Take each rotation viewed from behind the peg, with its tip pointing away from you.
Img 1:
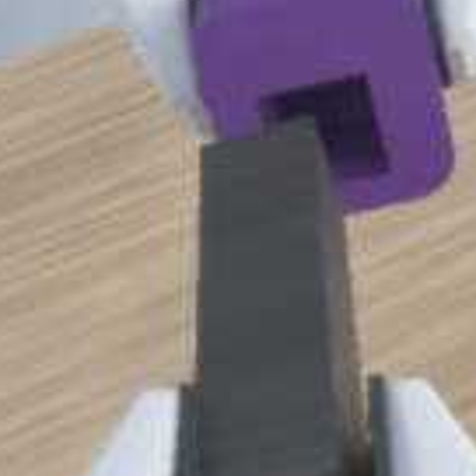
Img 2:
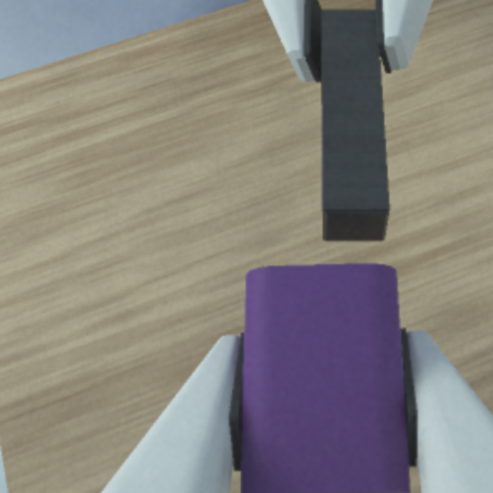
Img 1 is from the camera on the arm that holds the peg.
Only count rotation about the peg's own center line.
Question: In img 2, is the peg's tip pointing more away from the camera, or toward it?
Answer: Toward
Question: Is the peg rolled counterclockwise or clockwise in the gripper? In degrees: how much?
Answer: Counterclockwise, 14 degrees
